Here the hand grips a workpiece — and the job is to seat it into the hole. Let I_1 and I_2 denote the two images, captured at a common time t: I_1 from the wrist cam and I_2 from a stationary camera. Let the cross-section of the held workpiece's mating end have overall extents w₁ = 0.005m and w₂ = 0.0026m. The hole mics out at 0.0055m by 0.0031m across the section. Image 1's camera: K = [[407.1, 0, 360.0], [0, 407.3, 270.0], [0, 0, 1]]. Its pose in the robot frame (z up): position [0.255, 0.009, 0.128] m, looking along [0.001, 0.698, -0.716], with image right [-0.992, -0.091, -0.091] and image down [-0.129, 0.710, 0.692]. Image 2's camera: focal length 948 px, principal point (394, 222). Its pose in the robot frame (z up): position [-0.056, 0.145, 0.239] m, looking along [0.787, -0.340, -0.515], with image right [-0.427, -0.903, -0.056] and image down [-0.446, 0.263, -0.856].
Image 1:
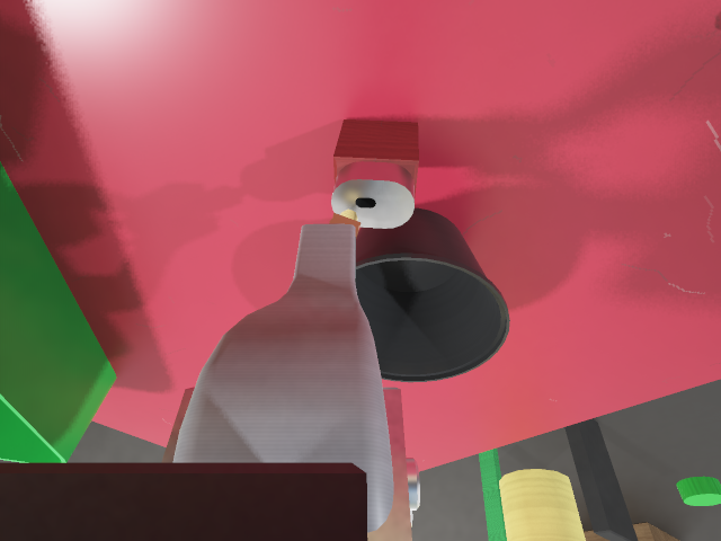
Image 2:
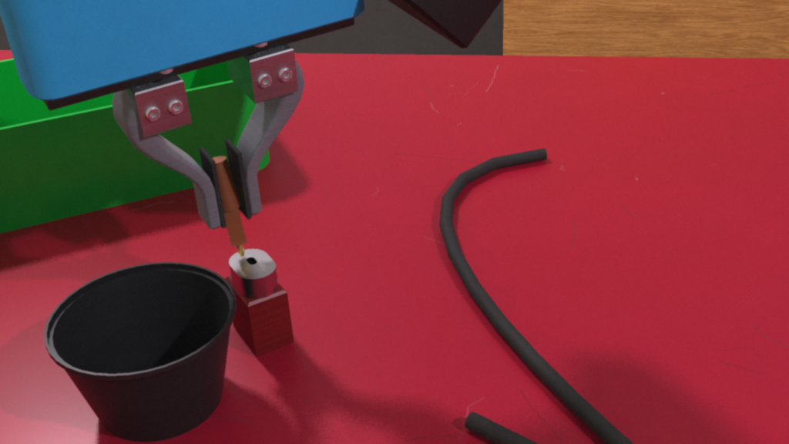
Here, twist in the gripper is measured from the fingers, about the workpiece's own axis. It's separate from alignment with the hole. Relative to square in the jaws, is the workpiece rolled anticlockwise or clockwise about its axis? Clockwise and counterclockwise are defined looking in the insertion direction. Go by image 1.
clockwise

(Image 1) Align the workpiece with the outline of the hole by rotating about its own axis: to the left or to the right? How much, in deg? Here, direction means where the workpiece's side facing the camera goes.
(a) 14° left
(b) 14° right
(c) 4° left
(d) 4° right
a

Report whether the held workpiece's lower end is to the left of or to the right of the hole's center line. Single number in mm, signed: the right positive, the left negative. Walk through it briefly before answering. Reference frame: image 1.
Tip at (351, 212), hole at (365, 202)
Gap along the axis ≈ 1.6 mm
Pushed straight in, it lands at (351, 208)
Its miss has a component of 12.6 px to the left
Scale that way ≈ 3.65 px/mm
Offset = 12.6 / 3.65 = 3.5 mm
Answer: -3.5

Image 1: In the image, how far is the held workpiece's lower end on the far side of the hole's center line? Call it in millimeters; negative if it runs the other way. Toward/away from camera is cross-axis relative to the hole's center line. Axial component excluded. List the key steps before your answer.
Image 1: tip at (351, 212), hole at (365, 202)
Image 2: tip at (242, 254), hole at (251, 260)
Let g be the gap along the axis, d the offset away from image 1's camera, and s the offset to the right in image 1
s ≈ -3.4 mm
In image 1 it looks 3.1 mm out along the axis: 0.57 g + 0.82 d + 0.02 s = 3.1
In image 2 it looks 2.9 mm out along the axis: 0.84 g - 0.1 d - 0.53 s = 2.9
Solving: g = 1.6 mm, d = 2.7 mm
Answer: +2.7

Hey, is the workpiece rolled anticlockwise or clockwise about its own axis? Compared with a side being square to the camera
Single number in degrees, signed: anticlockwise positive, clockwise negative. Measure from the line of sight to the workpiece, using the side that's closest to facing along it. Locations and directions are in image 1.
+6
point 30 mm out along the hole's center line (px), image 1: (354, 281)
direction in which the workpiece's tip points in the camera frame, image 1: [0.25, -0.70, 0.67]
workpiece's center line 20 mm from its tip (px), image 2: (229, 209)
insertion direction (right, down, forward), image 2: [0.06, 0.86, 0.51]
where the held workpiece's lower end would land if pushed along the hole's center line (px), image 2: (242, 258)
